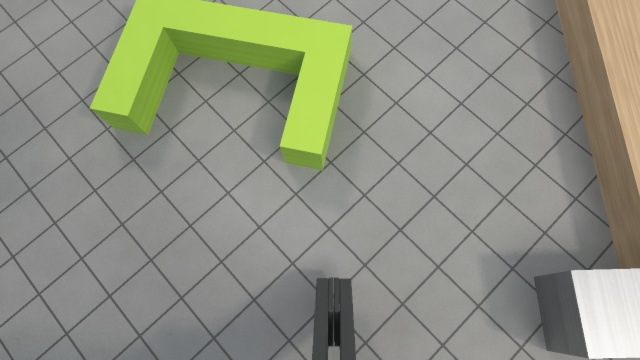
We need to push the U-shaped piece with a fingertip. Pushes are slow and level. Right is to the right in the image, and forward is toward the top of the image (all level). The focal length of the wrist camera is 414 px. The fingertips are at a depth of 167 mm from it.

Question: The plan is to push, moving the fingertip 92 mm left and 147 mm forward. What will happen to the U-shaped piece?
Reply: It slides, and turns clockwise by about 20° (seen from above).
